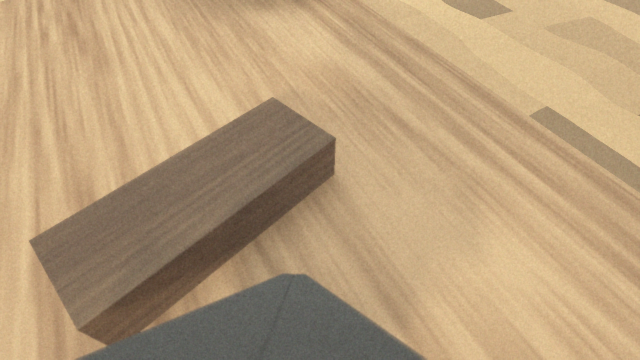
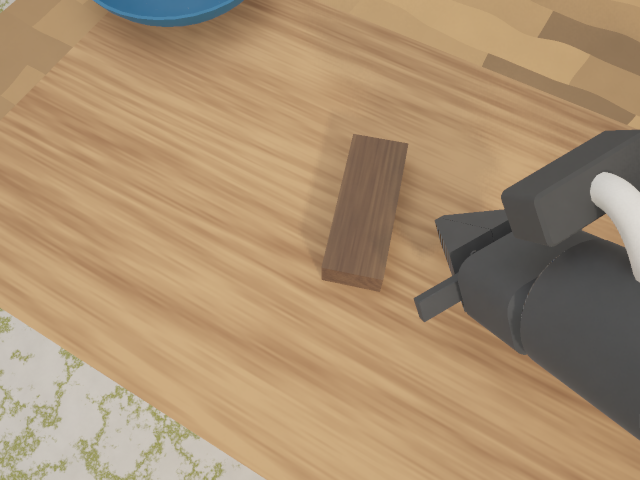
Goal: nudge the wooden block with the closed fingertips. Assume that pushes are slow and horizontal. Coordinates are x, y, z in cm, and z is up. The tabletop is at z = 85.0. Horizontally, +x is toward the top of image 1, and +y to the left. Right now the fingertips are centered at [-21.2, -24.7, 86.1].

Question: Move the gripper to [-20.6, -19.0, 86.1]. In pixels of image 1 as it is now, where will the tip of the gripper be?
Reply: [124, 279]

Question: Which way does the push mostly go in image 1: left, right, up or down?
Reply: left

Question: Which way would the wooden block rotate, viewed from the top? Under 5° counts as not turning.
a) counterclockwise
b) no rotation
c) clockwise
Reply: c
